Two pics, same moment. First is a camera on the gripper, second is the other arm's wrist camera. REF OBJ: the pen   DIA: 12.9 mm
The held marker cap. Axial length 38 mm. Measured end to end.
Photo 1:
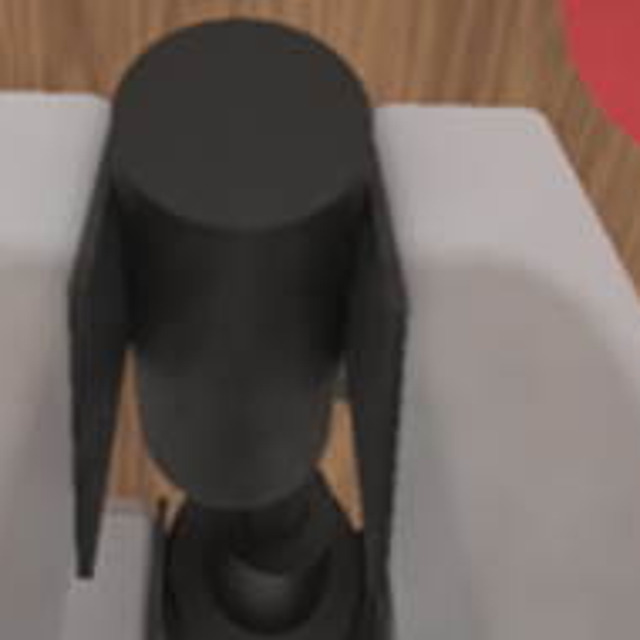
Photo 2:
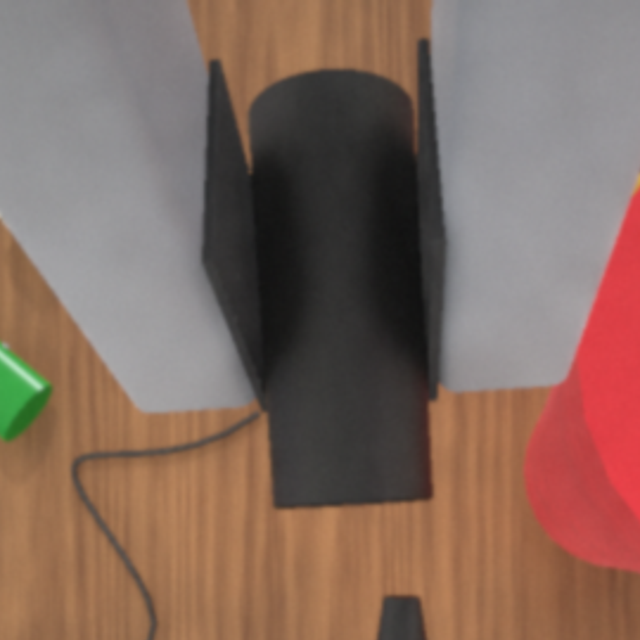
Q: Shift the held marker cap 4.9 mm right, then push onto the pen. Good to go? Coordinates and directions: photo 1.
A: Not yet. Tilt the held marker cap's rear end 3 degrees right and 2 degrees away from the camera, pivoting on its leading end. Then make that move, and slide it straight on.
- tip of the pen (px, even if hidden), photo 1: (282, 465)
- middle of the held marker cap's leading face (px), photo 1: (234, 404)
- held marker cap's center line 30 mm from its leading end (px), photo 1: (239, 192)
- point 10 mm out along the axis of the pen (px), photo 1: (293, 409)
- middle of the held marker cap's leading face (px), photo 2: (353, 505)
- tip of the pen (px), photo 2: (401, 596)
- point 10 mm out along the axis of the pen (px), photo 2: (401, 498)
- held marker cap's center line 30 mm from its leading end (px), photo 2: (336, 204)
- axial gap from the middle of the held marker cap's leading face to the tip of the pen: 9.4 mm
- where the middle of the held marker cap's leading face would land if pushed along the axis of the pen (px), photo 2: (354, 596)
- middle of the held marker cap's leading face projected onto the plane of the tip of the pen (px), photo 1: (228, 457)
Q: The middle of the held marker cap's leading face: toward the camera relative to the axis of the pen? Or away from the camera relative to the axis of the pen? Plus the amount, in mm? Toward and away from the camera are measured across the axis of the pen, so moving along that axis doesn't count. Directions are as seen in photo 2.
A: away, 0.5 mm
